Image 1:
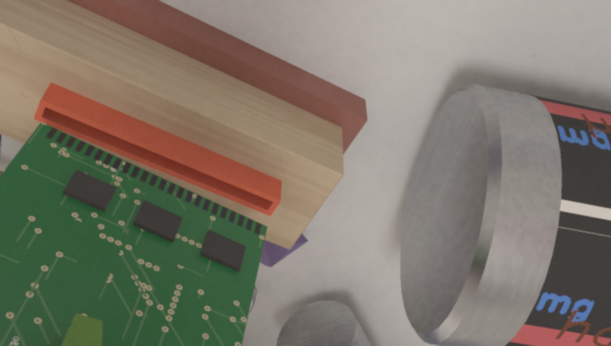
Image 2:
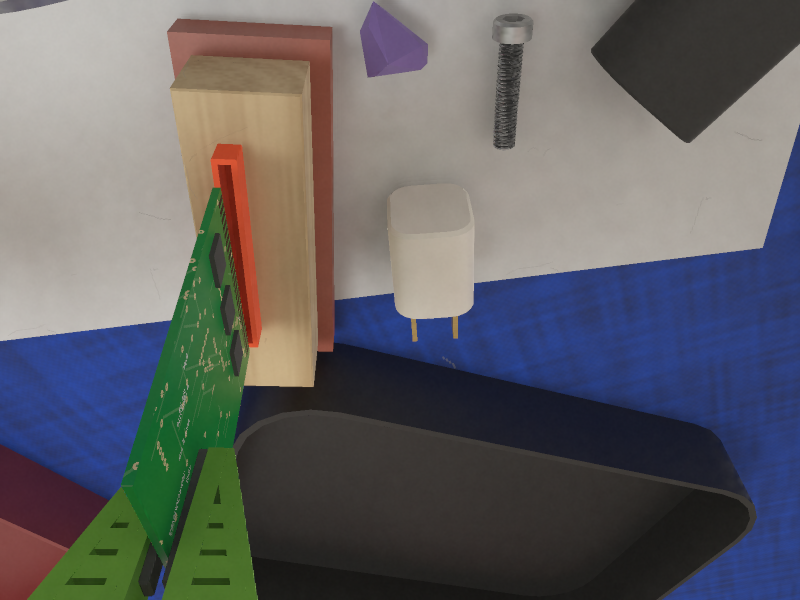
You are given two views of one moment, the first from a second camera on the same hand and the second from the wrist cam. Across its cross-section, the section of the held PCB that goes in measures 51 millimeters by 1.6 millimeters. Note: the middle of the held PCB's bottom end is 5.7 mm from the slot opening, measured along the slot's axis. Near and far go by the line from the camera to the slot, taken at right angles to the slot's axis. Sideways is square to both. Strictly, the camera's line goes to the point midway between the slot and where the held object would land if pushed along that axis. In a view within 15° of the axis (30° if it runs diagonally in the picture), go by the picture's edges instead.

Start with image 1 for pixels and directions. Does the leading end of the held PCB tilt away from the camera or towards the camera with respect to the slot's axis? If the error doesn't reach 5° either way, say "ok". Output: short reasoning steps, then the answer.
If it were straight, the held PCB would be seen about 39° from end-on
It's seen about 39° from end-on
Its tail end leans 39 - 39 = 0°
Answer: ok
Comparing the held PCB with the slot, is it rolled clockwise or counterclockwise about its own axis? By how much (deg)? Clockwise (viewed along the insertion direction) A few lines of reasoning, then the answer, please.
Across its leading end, its midline runs from [43, 125] to [263, 227]
Matched to the slot, that would run from [43, 124] to [263, 228]
So it's rolled about 1° counterclockwise
Answer: counterclockwise, 1°
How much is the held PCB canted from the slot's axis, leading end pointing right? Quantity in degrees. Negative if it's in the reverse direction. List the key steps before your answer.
Leading end at [157, 177]
30 mm back along its center line: [112, 277]
If it were straight, that would be at [126, 282]
The difference has a component of 15.4 px left
At about 5.83 px/mm, that's 15.4 / 5.83 = 2.6 mm
Its tail end leans asin(2.6 / 30) = 5° that way, so its leading end points right
Answer: 5
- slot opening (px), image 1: [162, 161]
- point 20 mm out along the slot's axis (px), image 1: [144, 222]
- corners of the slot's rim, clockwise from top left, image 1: [45, 106], [273, 202], [267, 210], [41, 116]
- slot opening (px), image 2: [237, 264]
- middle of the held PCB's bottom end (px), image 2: [233, 279]
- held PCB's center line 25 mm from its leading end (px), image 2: [214, 363]
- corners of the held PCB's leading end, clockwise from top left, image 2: [213, 189], [221, 189], [249, 349], [243, 349]
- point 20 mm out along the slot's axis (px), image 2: [221, 320]
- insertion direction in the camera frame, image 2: [-0.02, -0.65, 0.76]
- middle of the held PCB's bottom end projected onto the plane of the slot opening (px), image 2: [237, 264]
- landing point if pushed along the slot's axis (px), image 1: [161, 161]
